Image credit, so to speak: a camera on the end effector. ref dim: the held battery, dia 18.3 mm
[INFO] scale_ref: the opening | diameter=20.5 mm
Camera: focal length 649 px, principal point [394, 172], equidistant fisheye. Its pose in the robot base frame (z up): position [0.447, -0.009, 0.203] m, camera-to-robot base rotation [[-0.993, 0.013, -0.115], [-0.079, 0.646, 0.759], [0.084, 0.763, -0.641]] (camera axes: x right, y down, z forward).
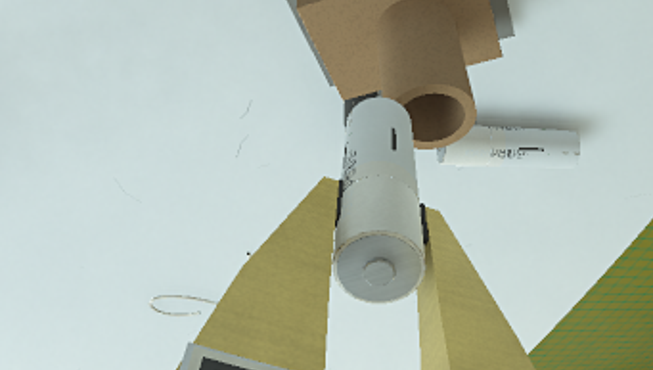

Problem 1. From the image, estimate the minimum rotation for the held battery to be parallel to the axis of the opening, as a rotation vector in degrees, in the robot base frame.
[-20, -5, 0]

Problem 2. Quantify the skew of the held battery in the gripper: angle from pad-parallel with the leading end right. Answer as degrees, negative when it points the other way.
0.0

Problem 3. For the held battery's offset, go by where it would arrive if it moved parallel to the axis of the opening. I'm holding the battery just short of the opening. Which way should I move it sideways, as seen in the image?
Right.

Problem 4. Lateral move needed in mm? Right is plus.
15 mm

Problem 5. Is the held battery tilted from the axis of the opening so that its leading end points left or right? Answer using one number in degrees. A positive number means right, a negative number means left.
1.1

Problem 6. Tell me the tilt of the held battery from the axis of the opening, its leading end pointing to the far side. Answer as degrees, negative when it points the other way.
21.0

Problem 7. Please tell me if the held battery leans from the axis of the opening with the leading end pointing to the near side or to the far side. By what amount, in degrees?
21.0° to the far side

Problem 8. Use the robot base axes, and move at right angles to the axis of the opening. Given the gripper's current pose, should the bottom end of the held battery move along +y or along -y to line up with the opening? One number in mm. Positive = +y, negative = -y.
5

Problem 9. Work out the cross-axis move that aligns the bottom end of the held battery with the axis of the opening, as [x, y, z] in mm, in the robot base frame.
[-16.4, 4.6, 0.0]

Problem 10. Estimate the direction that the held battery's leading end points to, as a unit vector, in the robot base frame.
[-0.09, 0.35, -0.93]

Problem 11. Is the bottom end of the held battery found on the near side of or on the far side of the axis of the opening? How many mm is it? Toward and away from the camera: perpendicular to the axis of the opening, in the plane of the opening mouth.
8 mm to the near side

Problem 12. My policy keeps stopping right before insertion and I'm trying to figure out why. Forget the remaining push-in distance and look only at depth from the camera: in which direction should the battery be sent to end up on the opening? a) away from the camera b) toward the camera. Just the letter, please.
a

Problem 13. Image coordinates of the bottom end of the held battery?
[378, 126]

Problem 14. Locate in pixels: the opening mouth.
[431, 118]

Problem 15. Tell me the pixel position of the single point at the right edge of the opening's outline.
[465, 114]

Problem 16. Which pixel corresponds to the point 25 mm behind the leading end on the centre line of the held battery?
[378, 169]

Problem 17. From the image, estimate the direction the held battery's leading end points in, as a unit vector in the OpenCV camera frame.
[-0.02, -0.49, 0.87]

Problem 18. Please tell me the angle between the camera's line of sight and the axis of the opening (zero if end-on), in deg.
45.9

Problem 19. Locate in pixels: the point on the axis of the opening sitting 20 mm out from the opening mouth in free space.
[439, 169]

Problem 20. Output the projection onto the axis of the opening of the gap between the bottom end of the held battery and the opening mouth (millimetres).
8

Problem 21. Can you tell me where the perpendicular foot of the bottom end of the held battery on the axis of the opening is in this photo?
[434, 137]

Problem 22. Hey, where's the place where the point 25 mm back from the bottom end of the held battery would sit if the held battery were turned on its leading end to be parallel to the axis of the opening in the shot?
[385, 196]

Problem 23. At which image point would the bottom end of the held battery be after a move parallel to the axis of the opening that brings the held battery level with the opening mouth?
[377, 107]

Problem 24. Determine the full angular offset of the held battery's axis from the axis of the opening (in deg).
21.0
